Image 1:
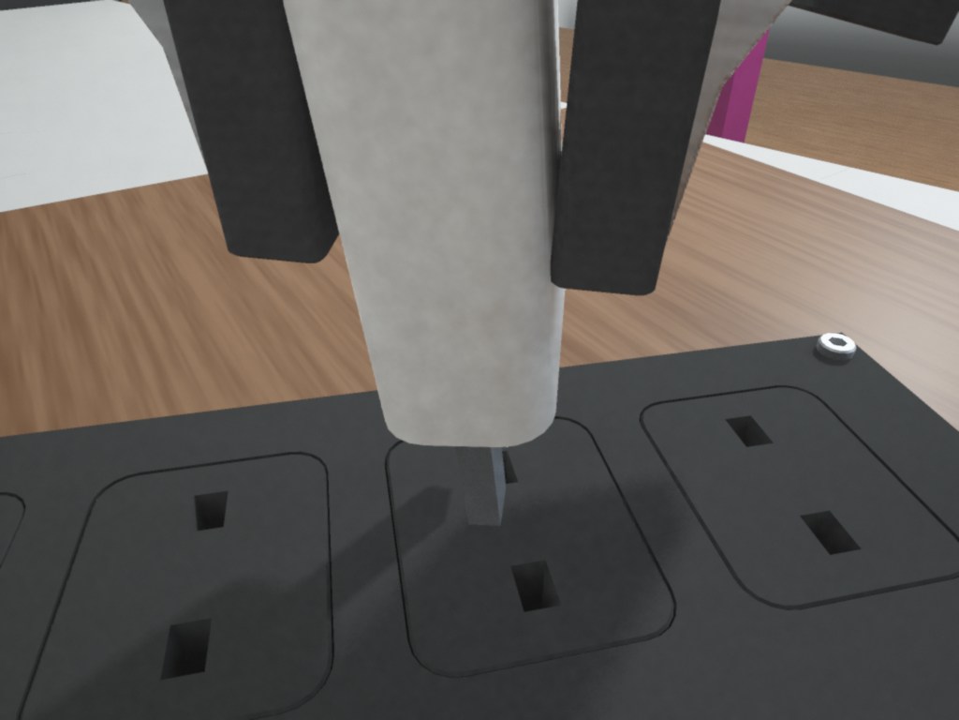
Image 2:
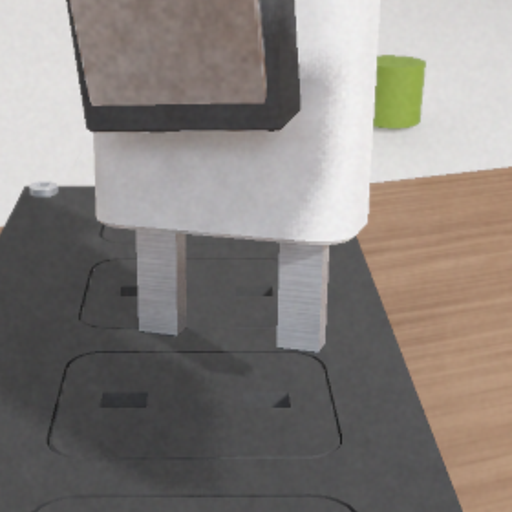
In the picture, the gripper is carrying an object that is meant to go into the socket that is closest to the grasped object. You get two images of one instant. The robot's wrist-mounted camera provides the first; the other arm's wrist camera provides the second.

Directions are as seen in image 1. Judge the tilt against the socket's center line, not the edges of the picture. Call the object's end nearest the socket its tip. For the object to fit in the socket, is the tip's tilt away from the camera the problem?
Yes
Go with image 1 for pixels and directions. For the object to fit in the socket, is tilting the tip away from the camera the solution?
No
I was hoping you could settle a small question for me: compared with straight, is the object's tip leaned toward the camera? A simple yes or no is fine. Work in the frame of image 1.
No
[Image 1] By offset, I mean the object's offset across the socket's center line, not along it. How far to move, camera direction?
4.8 mm toward the camera.
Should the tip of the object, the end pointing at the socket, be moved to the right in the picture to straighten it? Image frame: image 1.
No
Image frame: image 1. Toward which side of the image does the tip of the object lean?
Right
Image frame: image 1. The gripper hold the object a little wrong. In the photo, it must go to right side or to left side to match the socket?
Right side
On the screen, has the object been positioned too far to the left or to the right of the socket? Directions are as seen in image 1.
It has been positioned too far to the left.
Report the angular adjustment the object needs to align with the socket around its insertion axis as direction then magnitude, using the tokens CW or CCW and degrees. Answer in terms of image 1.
CCW 20
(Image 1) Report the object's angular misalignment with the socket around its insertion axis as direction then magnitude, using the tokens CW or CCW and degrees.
CW 20
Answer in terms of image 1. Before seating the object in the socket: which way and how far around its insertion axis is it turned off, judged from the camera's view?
clockwise 20°
